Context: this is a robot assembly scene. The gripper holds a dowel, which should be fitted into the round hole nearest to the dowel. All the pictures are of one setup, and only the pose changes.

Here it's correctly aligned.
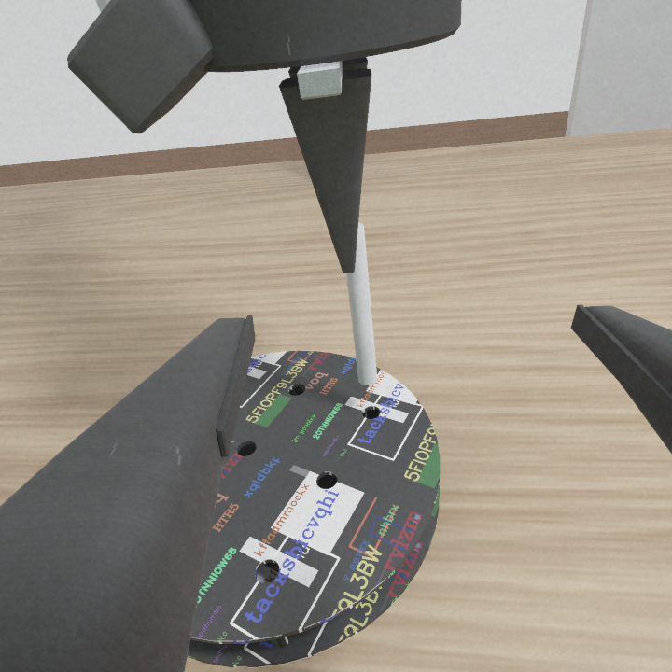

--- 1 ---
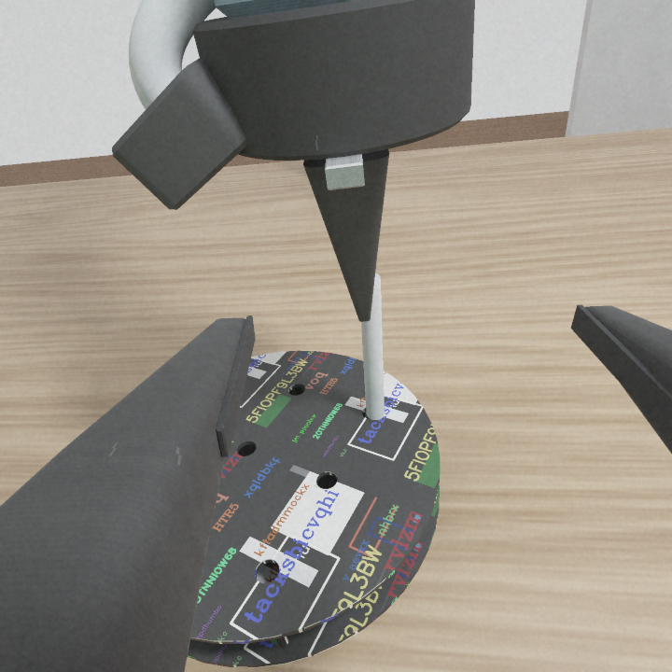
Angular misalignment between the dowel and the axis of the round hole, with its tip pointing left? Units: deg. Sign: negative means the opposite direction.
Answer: 2

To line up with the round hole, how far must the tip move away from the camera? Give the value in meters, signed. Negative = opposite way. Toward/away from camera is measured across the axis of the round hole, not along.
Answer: 0.0015

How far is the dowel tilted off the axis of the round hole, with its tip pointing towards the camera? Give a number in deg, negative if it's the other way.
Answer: 0

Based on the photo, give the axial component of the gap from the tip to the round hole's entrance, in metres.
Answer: 0.0003
